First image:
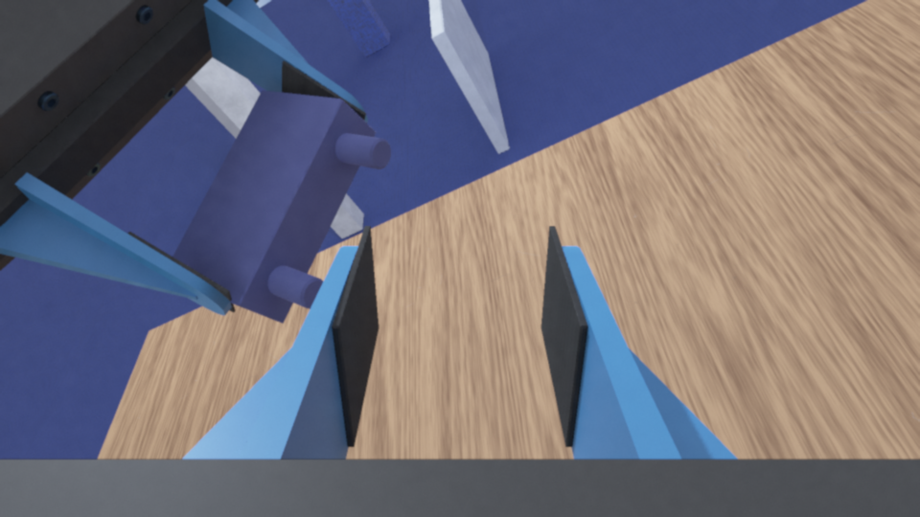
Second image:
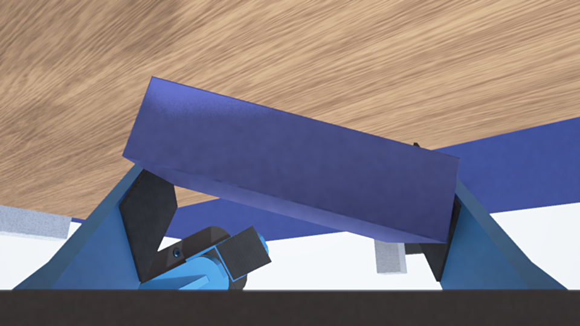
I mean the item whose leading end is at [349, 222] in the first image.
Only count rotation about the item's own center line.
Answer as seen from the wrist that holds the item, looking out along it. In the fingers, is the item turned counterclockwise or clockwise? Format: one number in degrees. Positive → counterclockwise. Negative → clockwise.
-15
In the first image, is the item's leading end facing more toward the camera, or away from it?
Toward
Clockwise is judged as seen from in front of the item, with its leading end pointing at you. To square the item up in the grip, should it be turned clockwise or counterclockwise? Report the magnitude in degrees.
15° clockwise
